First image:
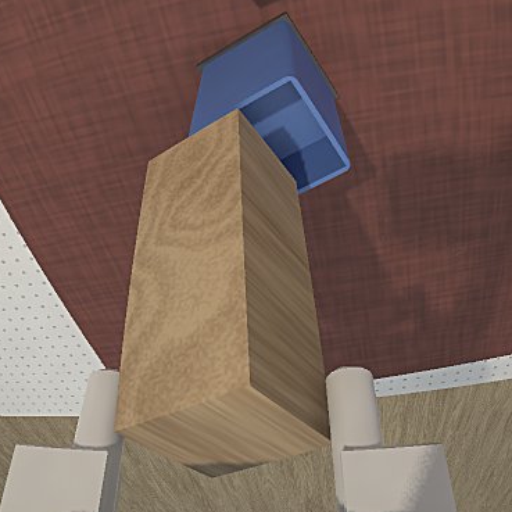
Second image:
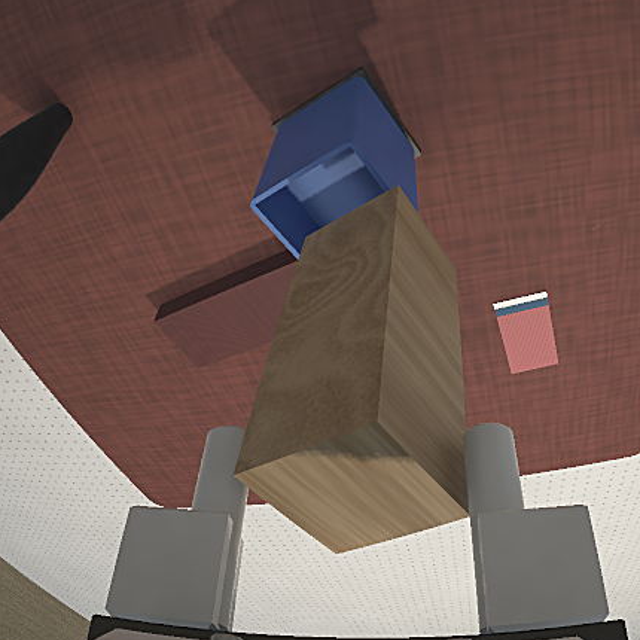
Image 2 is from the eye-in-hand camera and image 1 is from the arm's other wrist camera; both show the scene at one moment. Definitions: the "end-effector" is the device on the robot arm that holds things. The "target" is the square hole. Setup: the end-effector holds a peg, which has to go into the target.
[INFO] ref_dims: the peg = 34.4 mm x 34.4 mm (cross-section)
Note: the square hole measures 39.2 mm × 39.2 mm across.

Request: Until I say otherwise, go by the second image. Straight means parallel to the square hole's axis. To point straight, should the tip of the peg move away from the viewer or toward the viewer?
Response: toward

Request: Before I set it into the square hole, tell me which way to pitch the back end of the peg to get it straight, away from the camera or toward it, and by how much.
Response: Away from the camera by 5°

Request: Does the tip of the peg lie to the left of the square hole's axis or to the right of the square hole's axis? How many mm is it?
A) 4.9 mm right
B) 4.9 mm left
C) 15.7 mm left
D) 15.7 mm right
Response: D

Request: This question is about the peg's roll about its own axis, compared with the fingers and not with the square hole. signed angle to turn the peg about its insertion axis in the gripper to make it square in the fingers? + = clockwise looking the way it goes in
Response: +31°

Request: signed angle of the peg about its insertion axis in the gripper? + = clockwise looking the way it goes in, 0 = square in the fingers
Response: -31°

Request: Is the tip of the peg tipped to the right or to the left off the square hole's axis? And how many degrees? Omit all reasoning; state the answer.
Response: Right, 3°

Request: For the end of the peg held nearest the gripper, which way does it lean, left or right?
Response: left

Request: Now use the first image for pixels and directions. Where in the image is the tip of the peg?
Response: (223, 171)

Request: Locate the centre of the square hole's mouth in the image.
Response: (270, 150)

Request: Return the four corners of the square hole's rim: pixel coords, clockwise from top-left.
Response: (192, 136), (290, 80), (346, 166), (253, 212)

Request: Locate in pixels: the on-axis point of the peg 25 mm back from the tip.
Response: (223, 224)

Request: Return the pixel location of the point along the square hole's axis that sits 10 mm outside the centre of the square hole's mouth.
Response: (271, 166)

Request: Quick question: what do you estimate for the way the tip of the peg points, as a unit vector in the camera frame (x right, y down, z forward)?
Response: [-0.06, -0.72, 0.69]

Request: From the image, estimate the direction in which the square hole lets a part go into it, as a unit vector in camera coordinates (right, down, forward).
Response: [-0.01, -0.66, 0.75]

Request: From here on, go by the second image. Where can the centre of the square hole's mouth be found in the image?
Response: (335, 218)

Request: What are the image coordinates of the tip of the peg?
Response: (381, 252)

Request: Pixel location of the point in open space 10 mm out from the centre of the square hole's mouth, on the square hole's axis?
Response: (333, 235)

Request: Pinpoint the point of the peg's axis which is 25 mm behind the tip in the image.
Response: (375, 299)

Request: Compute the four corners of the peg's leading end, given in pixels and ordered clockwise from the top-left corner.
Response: (305, 236), (398, 184), (455, 268), (366, 311)

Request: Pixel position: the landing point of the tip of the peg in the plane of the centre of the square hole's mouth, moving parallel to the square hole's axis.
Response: (382, 223)

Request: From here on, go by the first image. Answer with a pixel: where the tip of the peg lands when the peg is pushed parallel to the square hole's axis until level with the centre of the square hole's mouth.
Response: (225, 145)
